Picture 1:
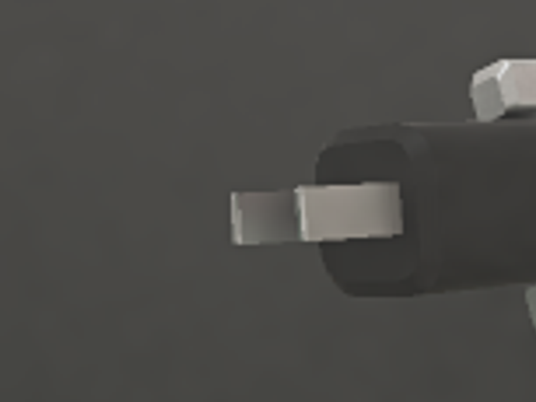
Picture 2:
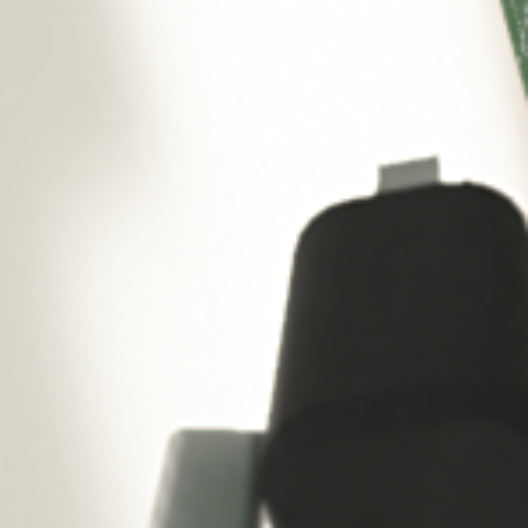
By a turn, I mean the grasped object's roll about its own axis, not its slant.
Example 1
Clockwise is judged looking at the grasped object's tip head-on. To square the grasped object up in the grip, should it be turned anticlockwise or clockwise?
anticlockwise

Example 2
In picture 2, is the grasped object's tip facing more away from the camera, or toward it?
away

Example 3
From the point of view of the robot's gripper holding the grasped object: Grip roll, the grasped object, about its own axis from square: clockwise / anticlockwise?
anticlockwise
